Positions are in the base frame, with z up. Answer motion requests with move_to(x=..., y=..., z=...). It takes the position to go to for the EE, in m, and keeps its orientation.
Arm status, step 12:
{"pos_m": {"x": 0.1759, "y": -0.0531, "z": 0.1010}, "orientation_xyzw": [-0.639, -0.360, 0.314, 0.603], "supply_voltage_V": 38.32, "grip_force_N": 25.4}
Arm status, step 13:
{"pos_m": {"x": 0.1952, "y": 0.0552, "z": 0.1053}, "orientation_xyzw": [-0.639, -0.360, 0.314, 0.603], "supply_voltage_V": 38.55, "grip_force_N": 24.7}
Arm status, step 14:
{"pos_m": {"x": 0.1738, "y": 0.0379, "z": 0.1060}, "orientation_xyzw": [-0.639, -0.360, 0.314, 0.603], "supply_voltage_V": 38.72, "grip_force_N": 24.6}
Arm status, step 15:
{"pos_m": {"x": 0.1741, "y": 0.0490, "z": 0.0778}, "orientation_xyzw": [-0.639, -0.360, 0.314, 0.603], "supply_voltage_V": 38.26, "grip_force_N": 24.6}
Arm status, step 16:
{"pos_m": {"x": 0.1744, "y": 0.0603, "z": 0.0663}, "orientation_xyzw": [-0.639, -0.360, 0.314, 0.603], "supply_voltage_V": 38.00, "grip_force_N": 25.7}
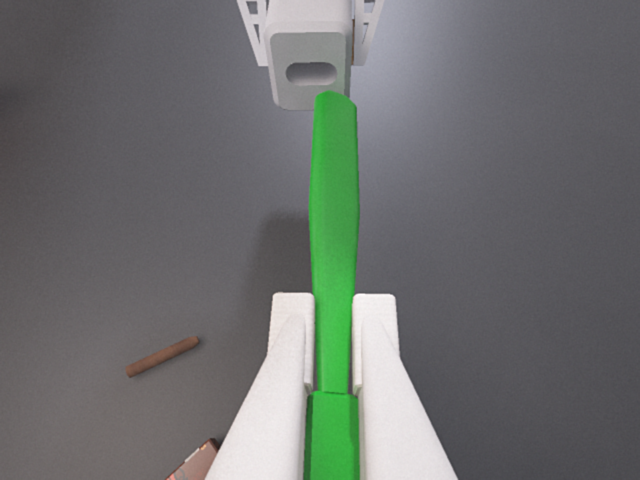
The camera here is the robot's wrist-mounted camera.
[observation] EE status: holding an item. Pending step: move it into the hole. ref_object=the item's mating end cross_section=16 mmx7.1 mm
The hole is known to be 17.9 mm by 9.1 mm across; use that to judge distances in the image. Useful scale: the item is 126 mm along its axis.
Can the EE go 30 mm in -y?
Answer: move_to(x=0.1744, y=0.0303, z=0.0663)
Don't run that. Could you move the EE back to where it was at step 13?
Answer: move_to(x=0.1952, y=0.0552, z=0.1053)
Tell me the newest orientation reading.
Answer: [-0.639, -0.360, 0.314, 0.603]
